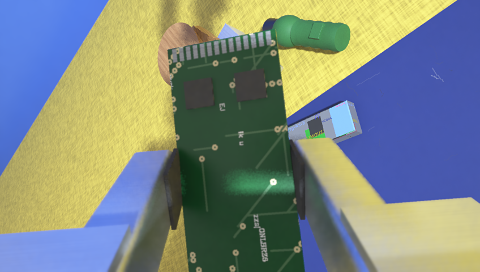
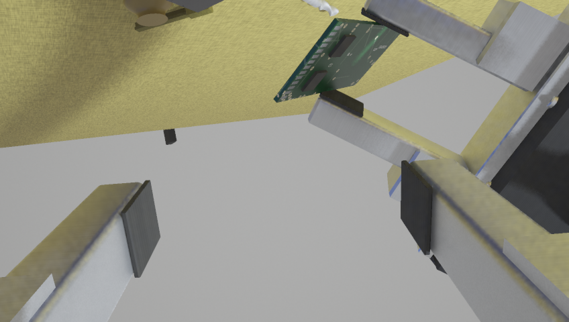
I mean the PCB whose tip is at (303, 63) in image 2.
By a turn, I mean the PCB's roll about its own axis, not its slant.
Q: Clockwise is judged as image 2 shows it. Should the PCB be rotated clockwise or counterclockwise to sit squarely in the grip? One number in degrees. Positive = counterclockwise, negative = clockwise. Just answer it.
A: +14
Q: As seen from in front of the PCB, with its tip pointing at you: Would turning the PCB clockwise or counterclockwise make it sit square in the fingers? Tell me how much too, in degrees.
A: 14 degrees counterclockwise
